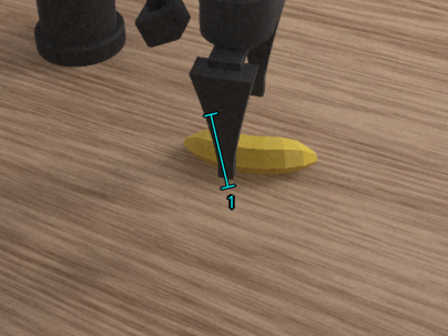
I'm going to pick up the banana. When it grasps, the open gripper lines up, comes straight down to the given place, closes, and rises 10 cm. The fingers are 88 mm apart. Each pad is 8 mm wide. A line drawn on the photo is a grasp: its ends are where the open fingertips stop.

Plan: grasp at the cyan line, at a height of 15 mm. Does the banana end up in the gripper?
No
